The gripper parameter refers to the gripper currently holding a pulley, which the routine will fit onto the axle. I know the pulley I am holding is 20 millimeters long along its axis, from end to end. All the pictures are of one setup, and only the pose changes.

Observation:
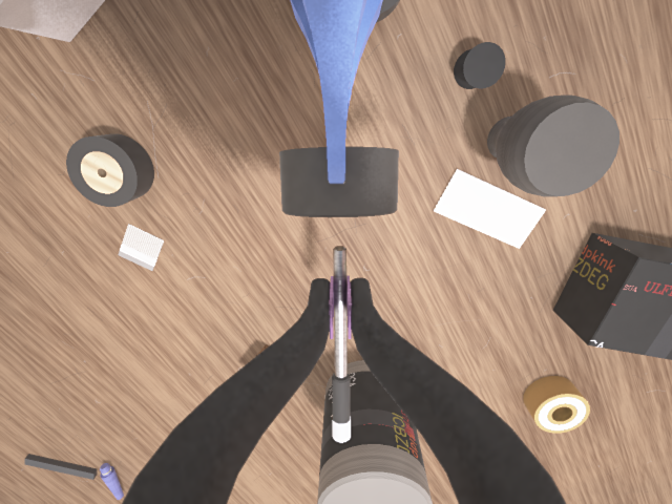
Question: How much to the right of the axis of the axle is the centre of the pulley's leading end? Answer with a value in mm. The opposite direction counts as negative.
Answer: 0.1
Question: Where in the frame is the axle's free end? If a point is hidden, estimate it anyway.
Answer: [339, 246]

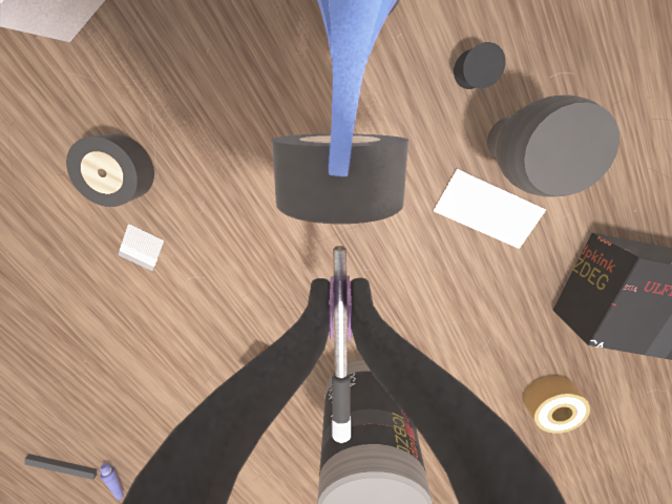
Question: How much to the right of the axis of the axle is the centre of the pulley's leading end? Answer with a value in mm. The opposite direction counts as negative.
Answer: 0.1
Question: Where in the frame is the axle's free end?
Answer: [339, 246]

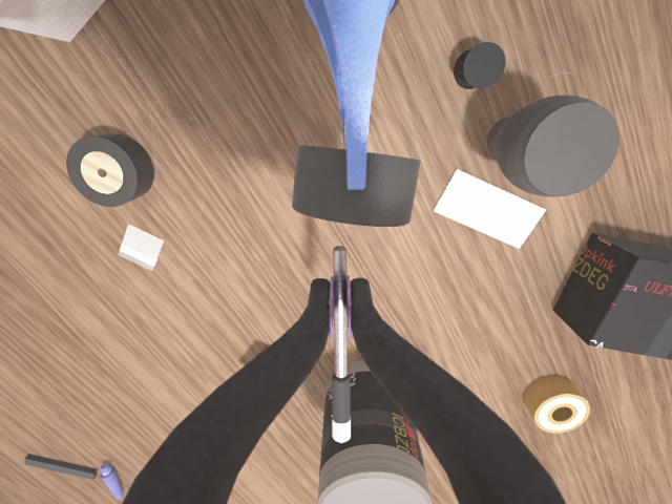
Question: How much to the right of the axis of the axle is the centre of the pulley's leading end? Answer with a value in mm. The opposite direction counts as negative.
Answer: 3.7
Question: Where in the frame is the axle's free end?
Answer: [339, 246]

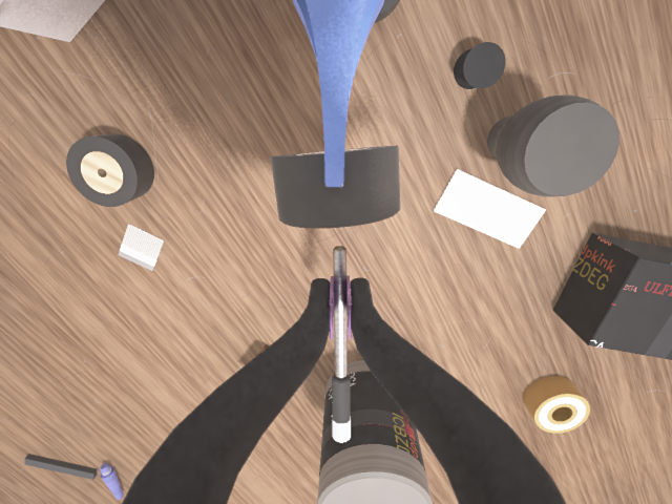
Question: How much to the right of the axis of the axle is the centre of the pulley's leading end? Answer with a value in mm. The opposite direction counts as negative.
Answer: 0.0
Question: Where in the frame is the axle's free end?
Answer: [339, 246]

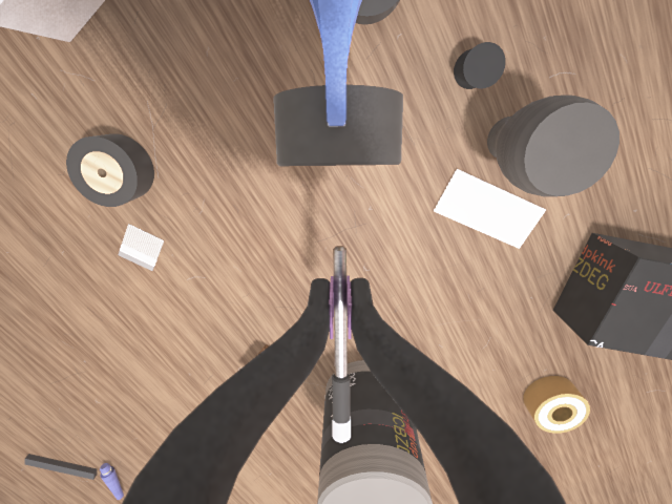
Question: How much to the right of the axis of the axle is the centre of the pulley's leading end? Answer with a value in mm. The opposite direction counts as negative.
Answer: 0.0
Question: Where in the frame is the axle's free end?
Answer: [339, 246]

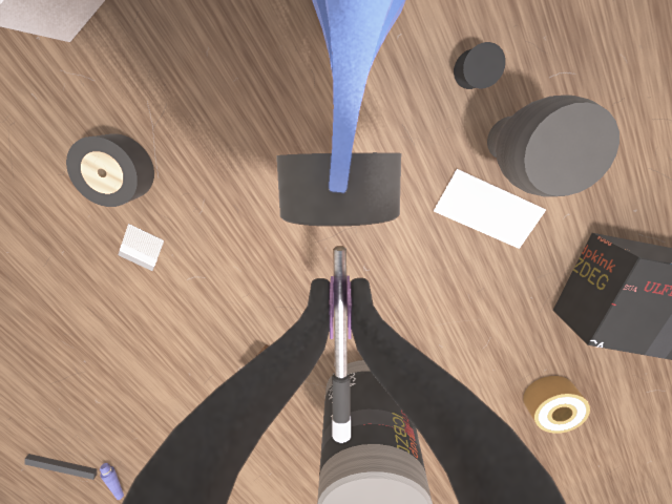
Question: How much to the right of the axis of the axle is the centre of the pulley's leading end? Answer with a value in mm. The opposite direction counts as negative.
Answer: 0.1
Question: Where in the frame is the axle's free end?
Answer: [339, 246]

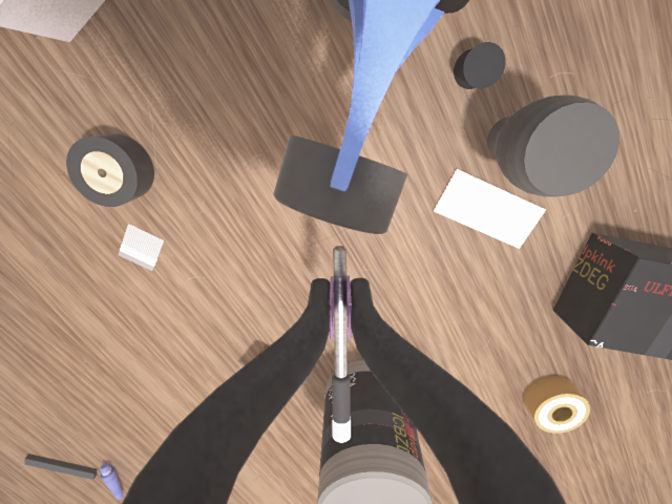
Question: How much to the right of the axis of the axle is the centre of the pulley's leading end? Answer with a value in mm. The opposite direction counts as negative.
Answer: -3.0
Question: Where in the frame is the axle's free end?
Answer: [339, 246]

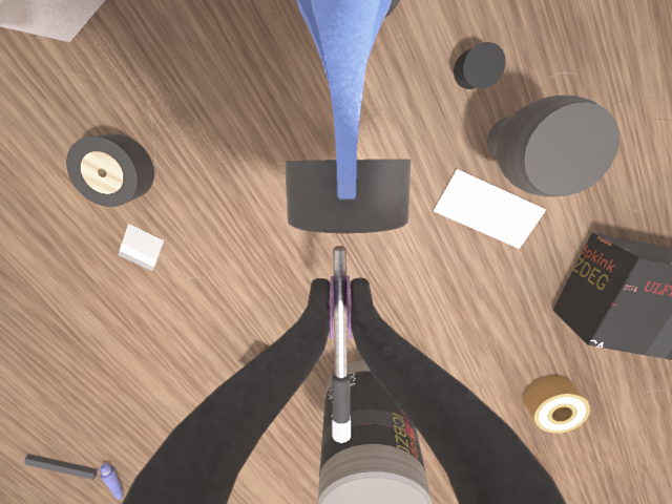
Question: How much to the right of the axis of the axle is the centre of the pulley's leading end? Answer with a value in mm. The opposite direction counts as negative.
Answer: 2.7
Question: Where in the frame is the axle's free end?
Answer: [339, 246]
